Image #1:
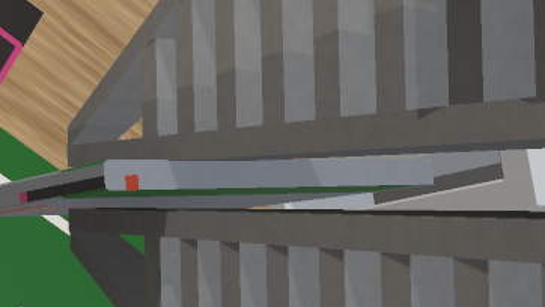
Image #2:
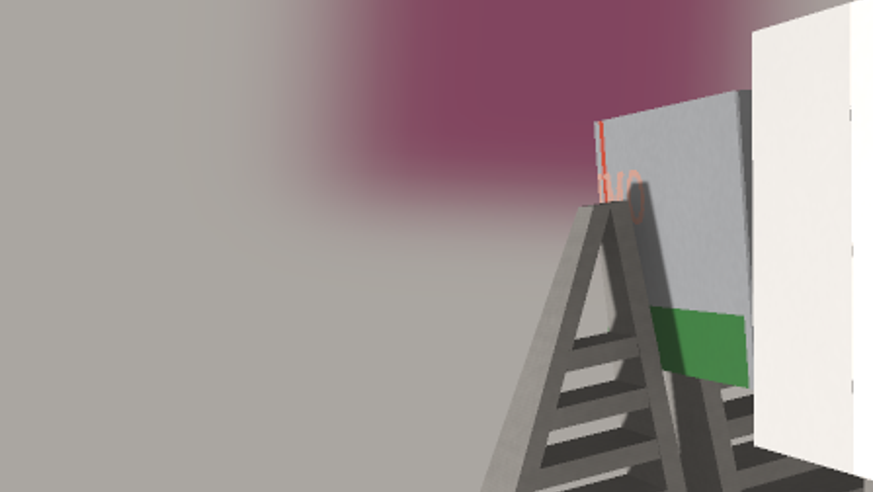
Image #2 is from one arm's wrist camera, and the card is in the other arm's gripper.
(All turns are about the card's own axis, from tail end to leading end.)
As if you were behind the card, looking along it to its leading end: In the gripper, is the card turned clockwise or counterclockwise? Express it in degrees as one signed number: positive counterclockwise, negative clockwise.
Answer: +5

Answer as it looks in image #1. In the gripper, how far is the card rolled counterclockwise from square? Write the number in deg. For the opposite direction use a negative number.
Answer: +5

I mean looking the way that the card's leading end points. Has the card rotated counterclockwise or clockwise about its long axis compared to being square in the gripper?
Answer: counterclockwise
